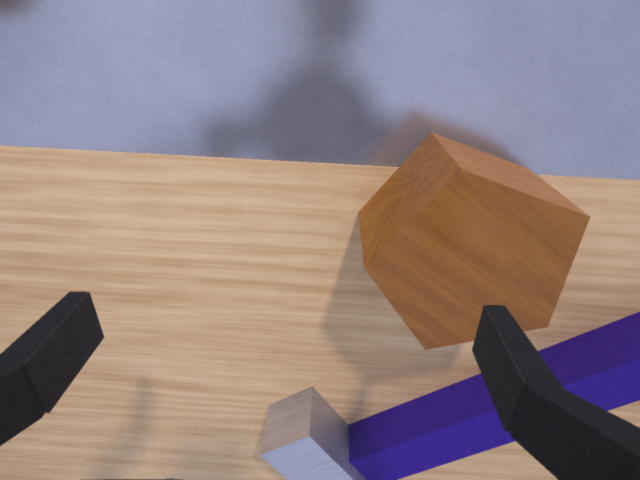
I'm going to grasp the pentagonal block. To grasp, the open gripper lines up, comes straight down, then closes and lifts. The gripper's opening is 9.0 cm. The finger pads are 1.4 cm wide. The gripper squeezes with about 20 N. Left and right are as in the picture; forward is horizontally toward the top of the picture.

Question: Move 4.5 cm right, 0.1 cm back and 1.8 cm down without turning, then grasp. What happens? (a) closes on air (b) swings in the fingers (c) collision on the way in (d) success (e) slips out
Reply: a
